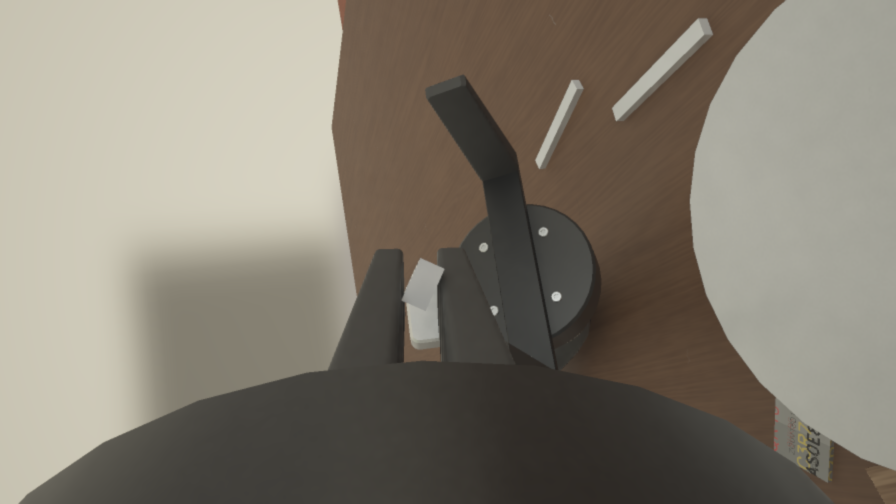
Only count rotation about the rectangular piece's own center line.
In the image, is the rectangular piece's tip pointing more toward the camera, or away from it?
away
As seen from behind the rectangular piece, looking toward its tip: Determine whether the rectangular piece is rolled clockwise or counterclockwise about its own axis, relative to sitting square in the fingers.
clockwise
